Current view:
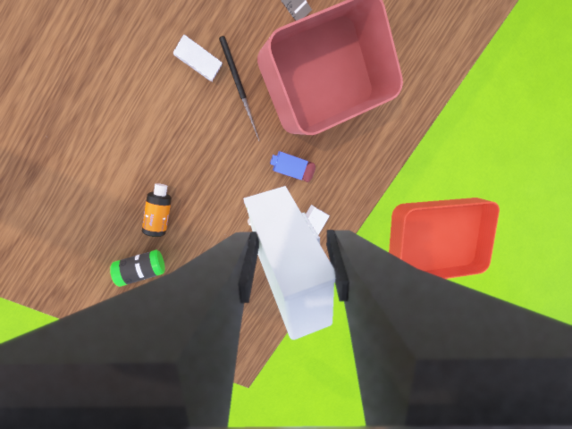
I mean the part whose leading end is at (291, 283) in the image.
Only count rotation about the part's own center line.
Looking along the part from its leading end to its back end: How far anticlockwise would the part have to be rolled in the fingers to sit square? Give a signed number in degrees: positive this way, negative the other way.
20

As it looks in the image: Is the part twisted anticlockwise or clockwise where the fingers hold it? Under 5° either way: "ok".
Anticlockwise

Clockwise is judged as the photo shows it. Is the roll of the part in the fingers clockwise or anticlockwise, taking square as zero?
Anticlockwise

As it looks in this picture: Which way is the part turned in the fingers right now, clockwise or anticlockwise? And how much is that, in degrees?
Anticlockwise, 20°
